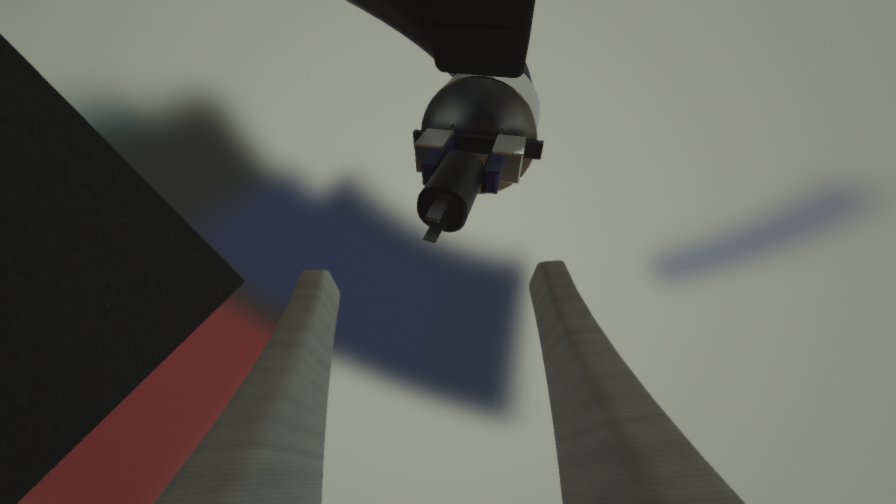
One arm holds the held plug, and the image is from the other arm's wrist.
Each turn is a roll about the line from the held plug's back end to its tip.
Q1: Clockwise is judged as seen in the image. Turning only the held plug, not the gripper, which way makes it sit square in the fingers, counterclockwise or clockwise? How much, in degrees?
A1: 8° counterclockwise
